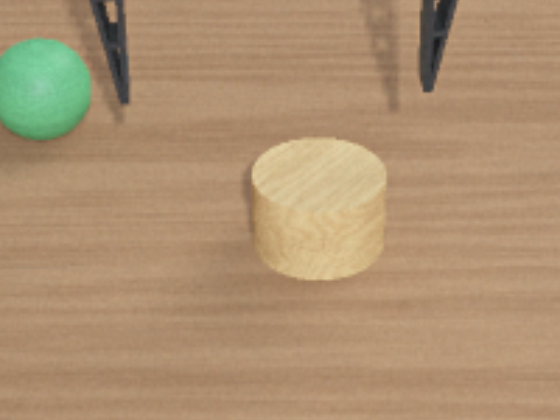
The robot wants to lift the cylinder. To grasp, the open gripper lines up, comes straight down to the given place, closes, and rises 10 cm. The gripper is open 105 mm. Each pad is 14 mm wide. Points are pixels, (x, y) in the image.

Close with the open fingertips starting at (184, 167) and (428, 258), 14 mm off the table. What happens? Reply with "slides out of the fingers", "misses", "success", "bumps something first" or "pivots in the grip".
success
